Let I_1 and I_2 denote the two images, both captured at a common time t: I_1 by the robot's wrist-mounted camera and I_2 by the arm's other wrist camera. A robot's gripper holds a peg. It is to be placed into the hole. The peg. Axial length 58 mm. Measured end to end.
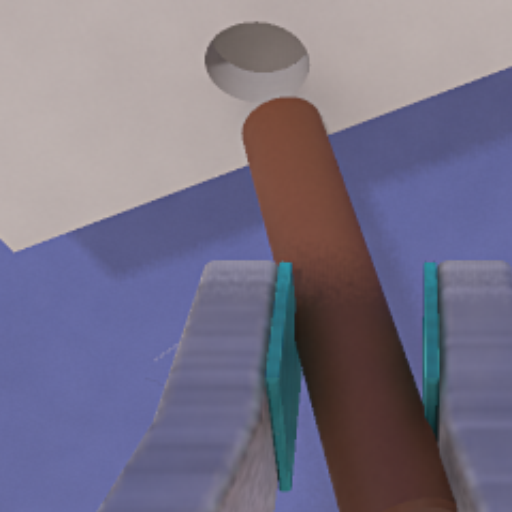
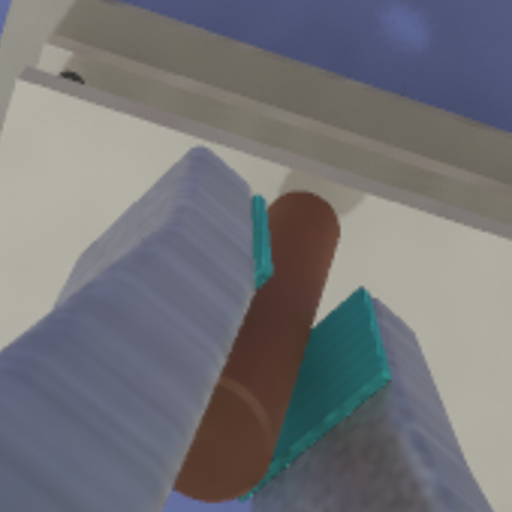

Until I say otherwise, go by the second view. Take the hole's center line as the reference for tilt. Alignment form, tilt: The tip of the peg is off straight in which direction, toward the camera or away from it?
The tip is off straight by 11° away from the camera.

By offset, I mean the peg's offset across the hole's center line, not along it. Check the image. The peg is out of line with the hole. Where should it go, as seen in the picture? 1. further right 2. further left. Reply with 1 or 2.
2

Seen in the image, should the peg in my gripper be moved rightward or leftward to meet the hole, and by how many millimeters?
Leftward, 4.7 mm
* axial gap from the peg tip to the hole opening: 3.0 mm
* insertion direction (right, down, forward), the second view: [0.01, -0.27, 0.96]
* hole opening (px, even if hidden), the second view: (271, 268)
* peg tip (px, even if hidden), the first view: (281, 126)
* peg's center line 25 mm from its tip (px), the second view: (272, 291)
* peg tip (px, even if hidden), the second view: (301, 228)
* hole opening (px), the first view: (257, 63)
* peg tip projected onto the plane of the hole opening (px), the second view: (300, 218)
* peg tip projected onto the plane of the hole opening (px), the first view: (282, 110)
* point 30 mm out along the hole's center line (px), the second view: (281, 399)

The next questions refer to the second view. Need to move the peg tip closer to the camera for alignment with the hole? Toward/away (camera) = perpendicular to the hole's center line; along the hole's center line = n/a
no
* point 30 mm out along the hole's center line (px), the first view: (236, 242)

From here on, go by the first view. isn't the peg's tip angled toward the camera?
no

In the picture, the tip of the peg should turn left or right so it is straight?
right

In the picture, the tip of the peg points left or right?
left

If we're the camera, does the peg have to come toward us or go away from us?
toward us
